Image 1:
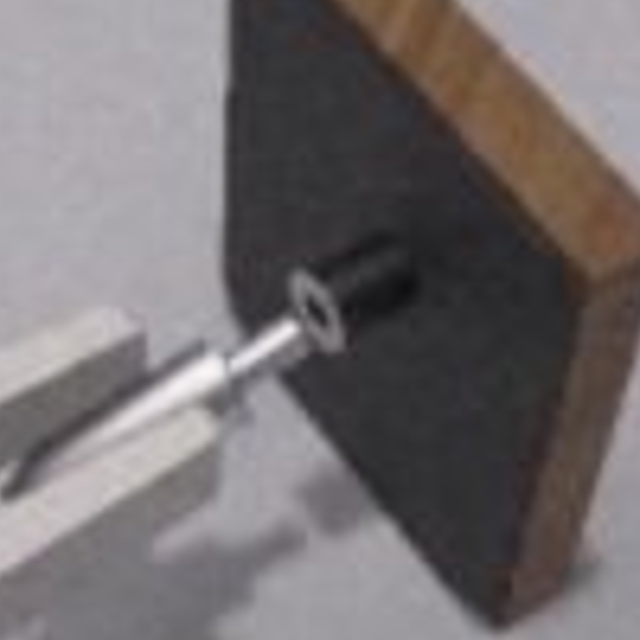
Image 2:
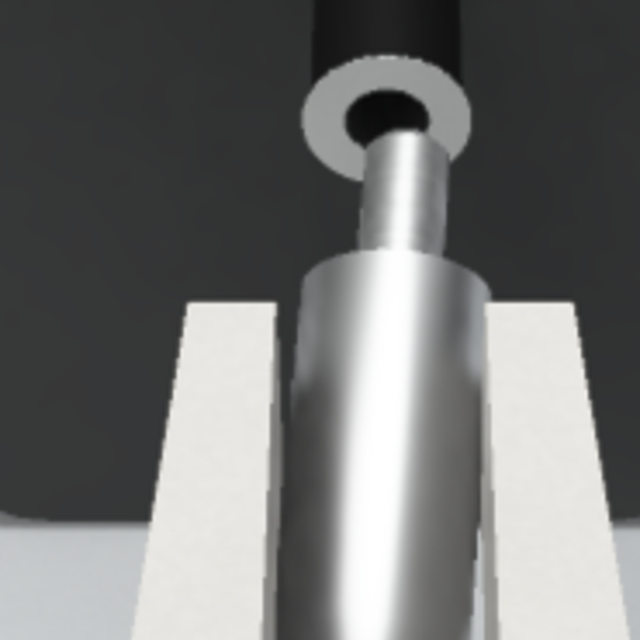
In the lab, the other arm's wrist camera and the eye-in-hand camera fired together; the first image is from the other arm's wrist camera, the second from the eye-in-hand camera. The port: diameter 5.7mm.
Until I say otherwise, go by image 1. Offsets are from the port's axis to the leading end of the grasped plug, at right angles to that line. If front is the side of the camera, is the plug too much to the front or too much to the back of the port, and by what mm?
Too much to the front, 1.1 mm.

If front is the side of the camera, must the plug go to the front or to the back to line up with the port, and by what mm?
To the back, 1.1 mm.

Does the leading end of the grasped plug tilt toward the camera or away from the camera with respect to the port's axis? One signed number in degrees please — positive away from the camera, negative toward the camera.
-16.7

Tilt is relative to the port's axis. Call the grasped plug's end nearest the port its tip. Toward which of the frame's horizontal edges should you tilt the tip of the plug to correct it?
Toward the bottom edge

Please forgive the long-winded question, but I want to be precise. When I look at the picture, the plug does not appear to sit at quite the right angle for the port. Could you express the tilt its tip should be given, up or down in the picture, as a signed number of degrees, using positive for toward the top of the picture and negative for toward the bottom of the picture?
-4.0°

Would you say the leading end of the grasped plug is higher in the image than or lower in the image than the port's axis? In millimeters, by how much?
1.0 mm lower

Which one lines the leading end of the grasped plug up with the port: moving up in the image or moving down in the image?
up

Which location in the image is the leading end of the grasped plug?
[304, 328]

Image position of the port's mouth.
[316, 312]

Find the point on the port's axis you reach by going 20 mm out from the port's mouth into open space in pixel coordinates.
[180, 388]

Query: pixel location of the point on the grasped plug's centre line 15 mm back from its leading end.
[200, 395]

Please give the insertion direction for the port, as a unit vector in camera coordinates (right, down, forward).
[0.83, -0.47, 0.31]

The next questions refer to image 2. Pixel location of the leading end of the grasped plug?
[408, 145]

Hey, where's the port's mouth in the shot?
[386, 121]

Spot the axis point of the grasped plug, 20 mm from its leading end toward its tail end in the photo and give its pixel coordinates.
[386, 425]

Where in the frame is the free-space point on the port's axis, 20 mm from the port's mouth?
[387, 343]

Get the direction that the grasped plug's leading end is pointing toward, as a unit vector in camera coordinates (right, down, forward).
[0.07, -0.91, 0.40]

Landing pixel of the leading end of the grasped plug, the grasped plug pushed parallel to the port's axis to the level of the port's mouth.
[408, 115]

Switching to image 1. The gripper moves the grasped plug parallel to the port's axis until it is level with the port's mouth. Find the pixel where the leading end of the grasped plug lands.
[323, 317]

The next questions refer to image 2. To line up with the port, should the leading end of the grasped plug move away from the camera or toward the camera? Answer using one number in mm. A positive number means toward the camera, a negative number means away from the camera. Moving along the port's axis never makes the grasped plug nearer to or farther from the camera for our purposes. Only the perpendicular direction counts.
-0.5

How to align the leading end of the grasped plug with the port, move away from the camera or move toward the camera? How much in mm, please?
0.5 mm away
